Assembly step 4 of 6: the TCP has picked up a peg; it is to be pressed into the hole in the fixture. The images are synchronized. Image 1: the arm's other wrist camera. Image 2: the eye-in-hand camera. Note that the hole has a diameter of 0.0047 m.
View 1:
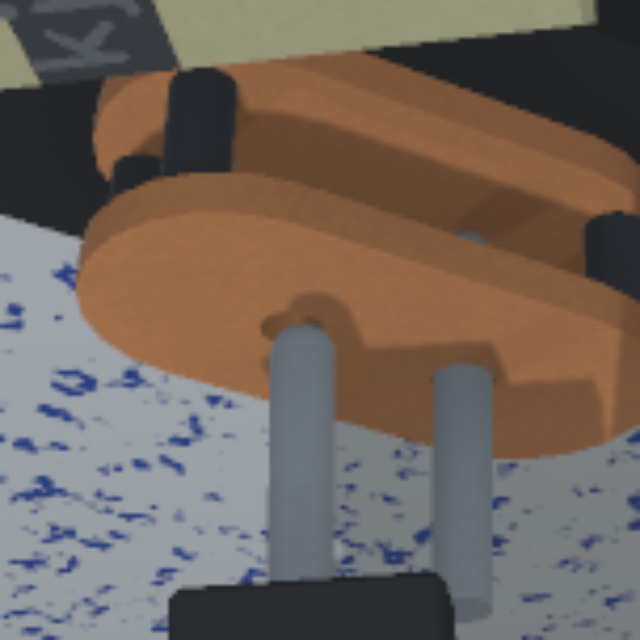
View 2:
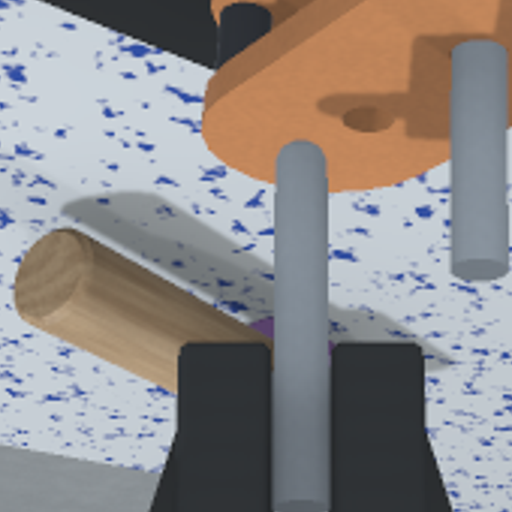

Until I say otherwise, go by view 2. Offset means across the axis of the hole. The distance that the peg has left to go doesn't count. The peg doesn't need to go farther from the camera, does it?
Yes, it does.
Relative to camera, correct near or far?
Far
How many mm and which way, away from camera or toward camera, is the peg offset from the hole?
2.1 mm toward the camera.
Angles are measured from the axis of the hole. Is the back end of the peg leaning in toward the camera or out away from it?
toward
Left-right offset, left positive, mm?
5.8 mm
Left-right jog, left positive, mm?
-5.8 mm
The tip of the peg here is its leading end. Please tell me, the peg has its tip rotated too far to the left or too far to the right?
Too far to the left.
